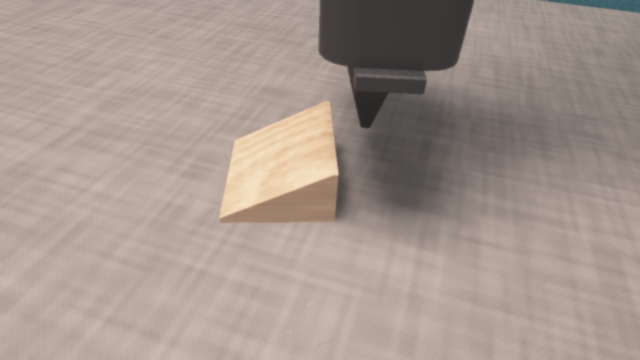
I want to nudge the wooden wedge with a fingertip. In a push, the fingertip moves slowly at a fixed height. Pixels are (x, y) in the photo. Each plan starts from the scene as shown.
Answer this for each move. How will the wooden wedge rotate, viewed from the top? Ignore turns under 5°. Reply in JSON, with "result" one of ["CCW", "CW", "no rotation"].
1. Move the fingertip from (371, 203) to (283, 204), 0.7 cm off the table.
{"result": "CW"}
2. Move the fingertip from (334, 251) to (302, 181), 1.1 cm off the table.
{"result": "no rotation"}
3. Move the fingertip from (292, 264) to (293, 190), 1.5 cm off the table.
{"result": "no rotation"}
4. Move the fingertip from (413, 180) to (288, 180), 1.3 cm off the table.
{"result": "CW"}
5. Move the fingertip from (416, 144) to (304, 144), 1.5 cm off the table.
{"result": "CCW"}
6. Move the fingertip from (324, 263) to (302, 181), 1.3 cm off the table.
{"result": "no rotation"}
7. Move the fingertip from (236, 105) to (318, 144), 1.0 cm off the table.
{"result": "CW"}
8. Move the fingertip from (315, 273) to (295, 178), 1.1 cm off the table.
{"result": "no rotation"}
